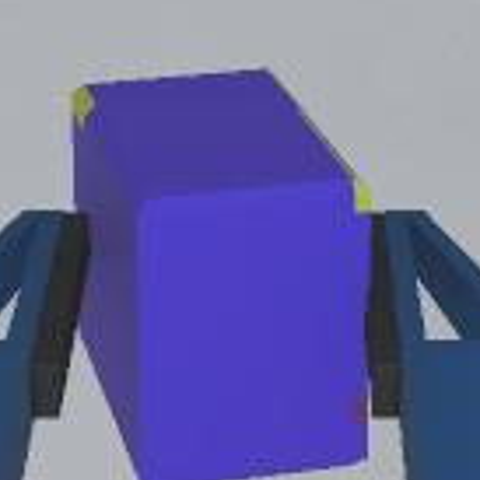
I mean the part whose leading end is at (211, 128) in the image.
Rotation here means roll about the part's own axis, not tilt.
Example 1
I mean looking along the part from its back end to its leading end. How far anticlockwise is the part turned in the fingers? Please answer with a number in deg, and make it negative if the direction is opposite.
-15
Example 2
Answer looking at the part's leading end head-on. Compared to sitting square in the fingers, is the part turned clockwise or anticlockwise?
anticlockwise
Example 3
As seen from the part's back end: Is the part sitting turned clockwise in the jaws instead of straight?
yes
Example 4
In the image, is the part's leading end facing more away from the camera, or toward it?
toward
